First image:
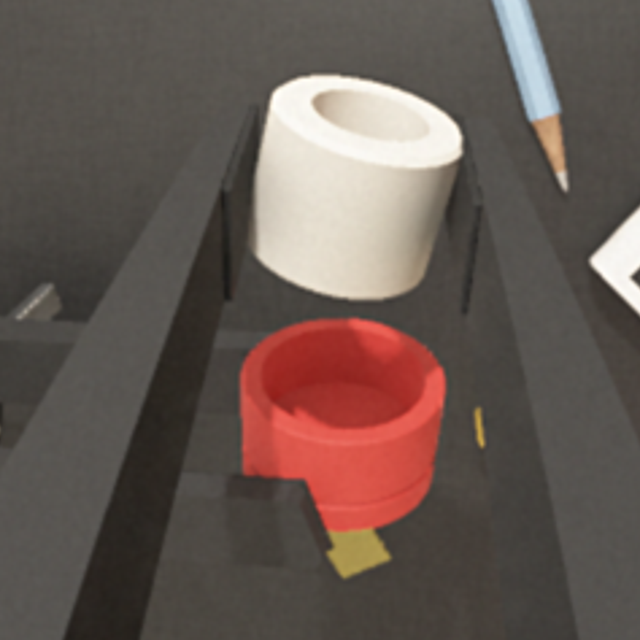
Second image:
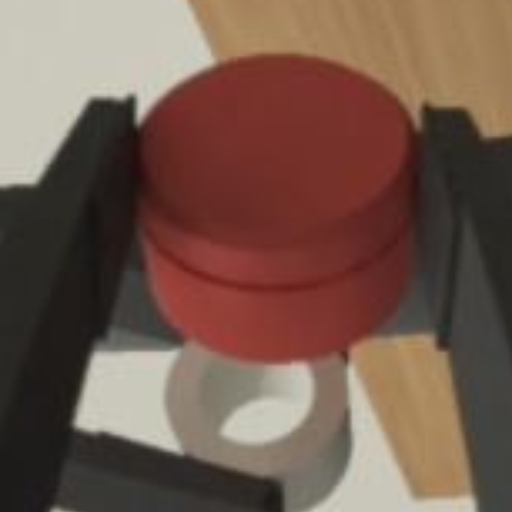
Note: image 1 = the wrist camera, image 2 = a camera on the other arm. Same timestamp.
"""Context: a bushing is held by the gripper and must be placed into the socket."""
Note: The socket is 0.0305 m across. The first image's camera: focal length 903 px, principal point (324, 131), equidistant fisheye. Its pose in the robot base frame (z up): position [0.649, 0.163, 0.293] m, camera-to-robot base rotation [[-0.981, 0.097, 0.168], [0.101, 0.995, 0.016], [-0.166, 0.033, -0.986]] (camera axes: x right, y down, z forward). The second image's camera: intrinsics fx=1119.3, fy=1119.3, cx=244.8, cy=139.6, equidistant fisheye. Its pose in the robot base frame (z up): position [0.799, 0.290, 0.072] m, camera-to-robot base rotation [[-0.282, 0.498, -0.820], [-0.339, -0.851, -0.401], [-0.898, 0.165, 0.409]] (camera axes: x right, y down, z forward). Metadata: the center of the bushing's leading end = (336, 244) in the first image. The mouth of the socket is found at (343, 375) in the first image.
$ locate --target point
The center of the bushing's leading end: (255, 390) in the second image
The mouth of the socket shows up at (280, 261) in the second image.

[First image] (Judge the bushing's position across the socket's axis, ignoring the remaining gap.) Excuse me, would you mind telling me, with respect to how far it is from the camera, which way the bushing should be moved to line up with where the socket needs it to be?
Farther from the camera
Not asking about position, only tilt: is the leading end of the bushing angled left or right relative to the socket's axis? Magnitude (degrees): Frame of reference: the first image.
Left, 11°
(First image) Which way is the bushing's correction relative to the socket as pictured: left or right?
Right
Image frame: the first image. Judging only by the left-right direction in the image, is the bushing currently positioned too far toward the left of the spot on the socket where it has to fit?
Yes
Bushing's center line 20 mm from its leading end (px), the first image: (365, 133)
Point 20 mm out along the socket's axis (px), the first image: (349, 283)
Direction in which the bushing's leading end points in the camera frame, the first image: [-0.22, 0.89, 0.39]
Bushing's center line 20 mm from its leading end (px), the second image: (267, 437)
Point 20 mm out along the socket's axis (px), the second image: (284, 347)
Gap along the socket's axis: 30 mm
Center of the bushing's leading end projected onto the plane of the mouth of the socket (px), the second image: (245, 266)
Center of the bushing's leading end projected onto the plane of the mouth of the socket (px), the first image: (328, 389)
